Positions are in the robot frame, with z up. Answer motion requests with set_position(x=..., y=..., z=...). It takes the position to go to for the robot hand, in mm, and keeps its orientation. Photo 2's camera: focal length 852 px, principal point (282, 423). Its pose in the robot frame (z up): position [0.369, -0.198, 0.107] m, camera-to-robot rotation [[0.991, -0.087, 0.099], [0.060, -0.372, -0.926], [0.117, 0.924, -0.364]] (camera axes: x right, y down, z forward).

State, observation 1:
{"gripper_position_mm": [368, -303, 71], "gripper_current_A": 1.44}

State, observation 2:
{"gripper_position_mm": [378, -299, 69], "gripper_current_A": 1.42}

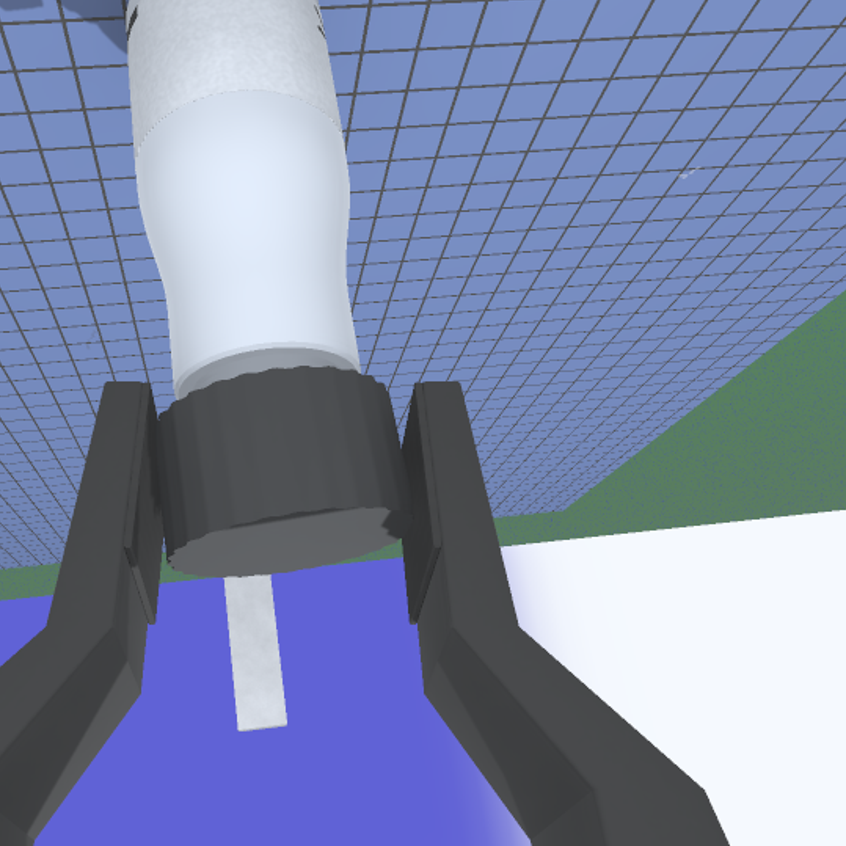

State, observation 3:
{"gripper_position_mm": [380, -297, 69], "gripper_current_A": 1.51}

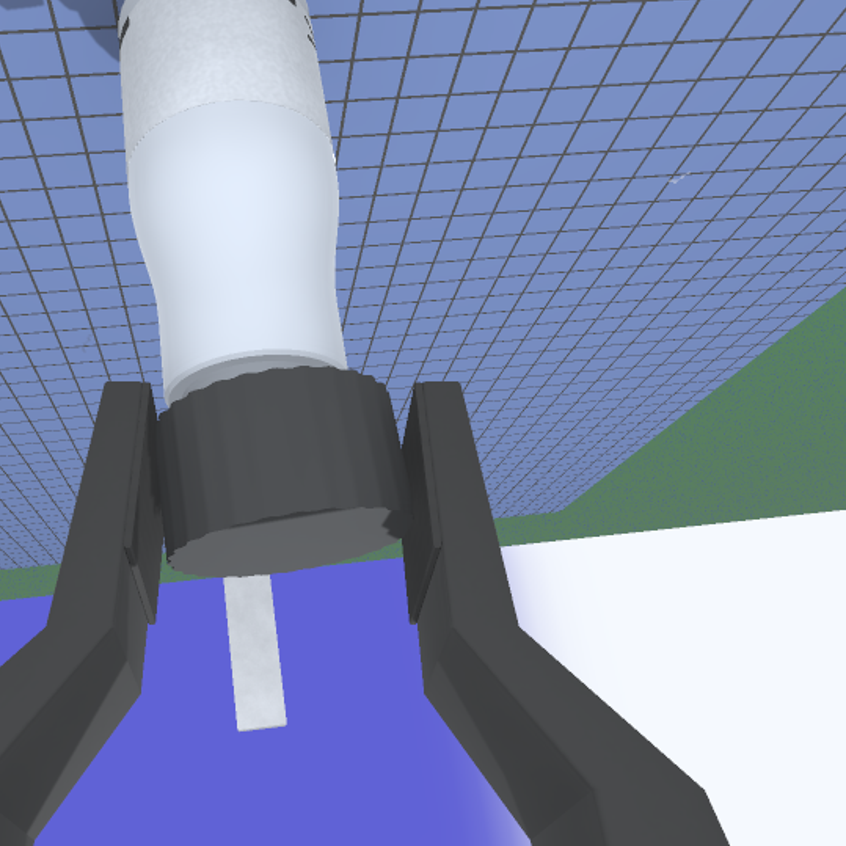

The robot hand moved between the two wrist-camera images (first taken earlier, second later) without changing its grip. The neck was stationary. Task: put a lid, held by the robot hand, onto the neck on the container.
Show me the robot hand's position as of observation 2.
[378, -299, 69]
